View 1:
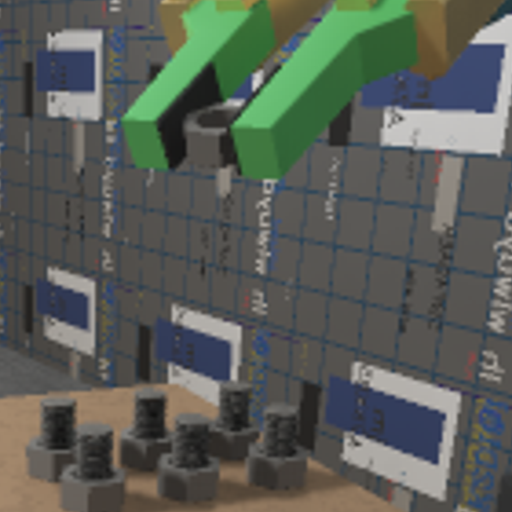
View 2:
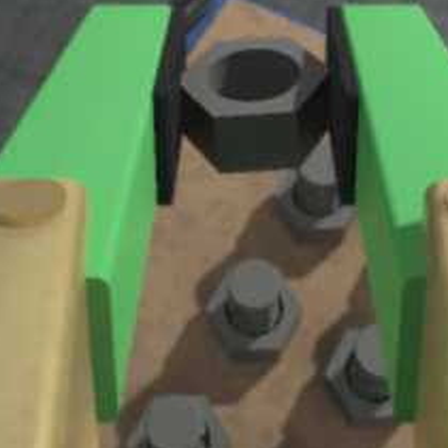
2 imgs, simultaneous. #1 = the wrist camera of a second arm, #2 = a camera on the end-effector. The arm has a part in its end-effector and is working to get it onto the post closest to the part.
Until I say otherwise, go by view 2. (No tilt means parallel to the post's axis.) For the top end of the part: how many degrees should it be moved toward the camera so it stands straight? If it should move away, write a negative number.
+23°
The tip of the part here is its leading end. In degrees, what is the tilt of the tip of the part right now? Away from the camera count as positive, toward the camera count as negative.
-23°
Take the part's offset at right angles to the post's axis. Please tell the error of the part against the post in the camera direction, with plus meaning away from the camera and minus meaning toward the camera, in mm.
-5.3 mm
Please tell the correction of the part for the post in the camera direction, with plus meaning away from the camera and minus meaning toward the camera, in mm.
+5.3 mm
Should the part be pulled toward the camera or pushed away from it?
pushed
